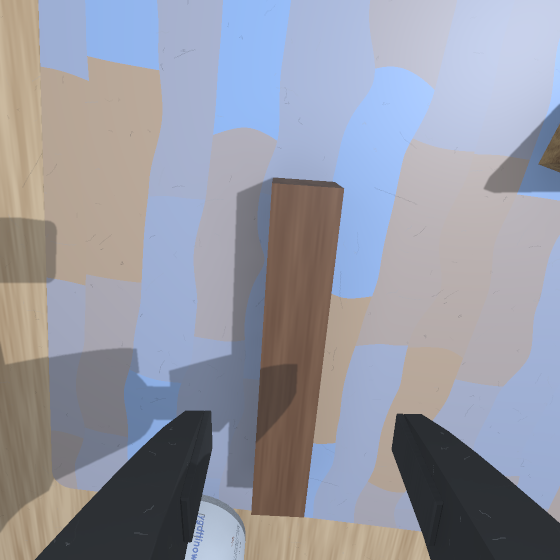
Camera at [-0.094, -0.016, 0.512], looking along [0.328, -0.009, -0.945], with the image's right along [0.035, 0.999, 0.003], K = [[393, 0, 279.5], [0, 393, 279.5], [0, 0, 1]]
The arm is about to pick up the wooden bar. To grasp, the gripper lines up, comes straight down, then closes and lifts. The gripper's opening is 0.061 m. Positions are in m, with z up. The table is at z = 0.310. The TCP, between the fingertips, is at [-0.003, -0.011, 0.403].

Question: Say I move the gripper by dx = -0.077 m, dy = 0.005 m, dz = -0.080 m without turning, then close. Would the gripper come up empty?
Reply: No.
